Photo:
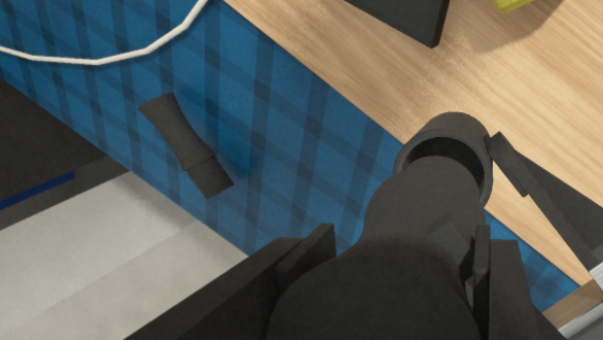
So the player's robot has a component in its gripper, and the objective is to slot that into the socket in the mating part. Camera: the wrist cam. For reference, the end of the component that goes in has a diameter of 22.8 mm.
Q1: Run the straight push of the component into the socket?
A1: Yes. It's lined up and straight, so push it straight in.
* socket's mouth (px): [442, 179]
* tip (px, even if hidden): [437, 197]
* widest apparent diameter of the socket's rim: 85 px
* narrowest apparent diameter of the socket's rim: 82 px
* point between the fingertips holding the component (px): [408, 277]
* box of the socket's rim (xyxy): [400, 137, 484, 220]
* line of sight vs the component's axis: 15.5°
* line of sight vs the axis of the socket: 13.6°
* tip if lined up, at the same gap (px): [434, 199]
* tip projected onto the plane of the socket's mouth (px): [444, 178]
